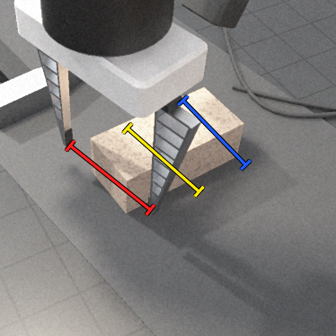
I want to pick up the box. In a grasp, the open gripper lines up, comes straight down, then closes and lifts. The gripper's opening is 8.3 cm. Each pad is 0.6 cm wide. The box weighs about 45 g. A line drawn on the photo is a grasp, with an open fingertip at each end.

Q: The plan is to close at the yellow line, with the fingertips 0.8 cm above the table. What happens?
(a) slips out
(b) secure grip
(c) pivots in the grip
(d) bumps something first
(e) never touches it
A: b
